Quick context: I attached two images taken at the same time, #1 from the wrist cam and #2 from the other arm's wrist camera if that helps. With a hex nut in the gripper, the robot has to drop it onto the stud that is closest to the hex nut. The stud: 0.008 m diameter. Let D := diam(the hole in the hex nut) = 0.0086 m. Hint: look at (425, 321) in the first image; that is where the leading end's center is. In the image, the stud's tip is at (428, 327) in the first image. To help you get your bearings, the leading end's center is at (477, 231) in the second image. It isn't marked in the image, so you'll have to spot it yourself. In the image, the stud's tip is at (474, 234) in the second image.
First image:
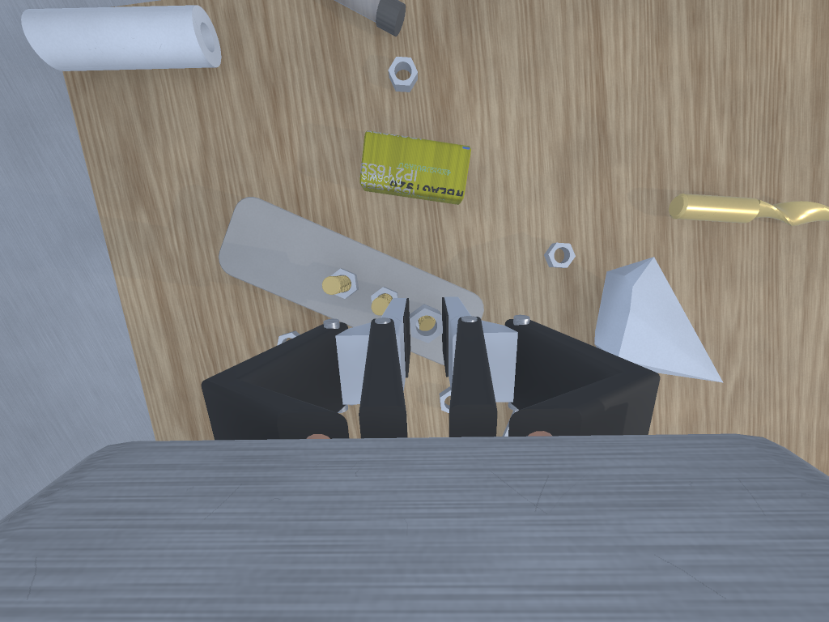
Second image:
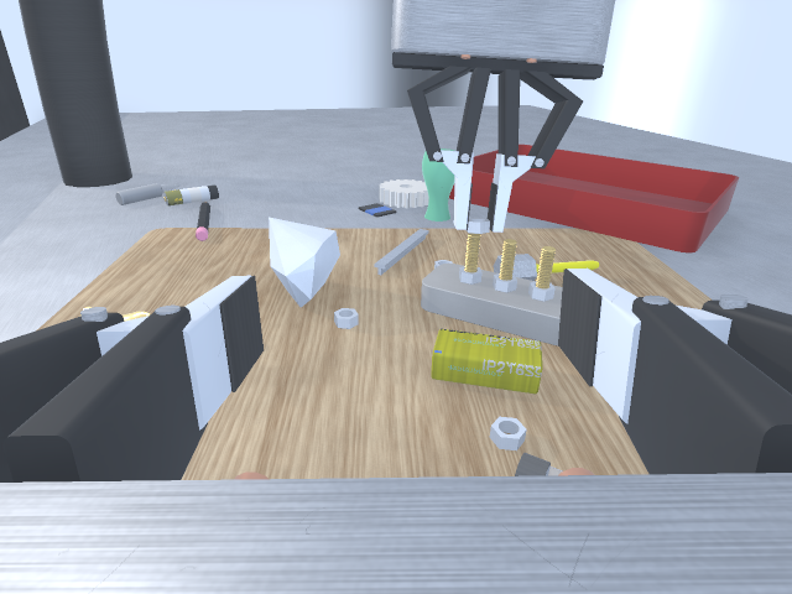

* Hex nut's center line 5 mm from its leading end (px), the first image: (426, 324)
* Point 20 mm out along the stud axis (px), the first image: (430, 335)
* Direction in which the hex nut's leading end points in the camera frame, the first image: [-0.06, -0.28, 0.96]
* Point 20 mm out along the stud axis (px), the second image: (477, 201)
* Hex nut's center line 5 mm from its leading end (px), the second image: (477, 223)
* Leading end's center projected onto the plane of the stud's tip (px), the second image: (477, 236)
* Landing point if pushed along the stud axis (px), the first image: (425, 320)
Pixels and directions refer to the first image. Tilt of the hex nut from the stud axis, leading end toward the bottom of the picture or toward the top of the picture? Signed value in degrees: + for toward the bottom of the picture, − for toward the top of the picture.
-8
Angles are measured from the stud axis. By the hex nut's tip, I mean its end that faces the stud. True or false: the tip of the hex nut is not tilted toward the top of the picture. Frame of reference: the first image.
False
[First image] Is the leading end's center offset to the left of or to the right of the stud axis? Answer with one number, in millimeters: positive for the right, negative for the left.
-1
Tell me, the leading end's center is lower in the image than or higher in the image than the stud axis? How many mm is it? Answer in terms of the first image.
Higher, 3 mm
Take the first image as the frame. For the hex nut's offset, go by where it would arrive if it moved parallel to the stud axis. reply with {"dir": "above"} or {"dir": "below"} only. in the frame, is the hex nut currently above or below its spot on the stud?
{"dir": "above"}
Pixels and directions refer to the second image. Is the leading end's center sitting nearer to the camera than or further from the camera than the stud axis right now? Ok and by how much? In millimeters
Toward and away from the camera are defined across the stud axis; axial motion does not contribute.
Nearer, 3 mm
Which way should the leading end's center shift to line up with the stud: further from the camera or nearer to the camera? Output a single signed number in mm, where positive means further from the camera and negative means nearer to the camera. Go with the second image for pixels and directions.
3
